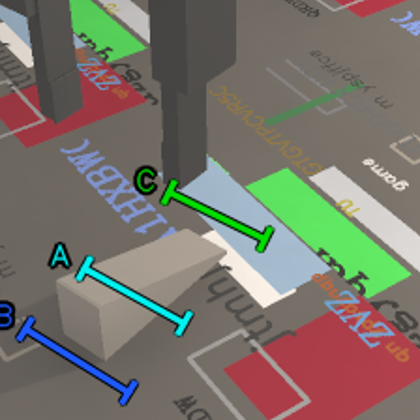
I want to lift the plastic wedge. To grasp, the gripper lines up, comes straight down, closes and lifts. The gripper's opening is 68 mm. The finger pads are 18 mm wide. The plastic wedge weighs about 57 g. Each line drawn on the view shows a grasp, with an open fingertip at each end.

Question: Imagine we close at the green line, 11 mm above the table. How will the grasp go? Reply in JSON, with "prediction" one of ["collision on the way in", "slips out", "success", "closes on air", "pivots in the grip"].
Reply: {"prediction": "closes on air"}
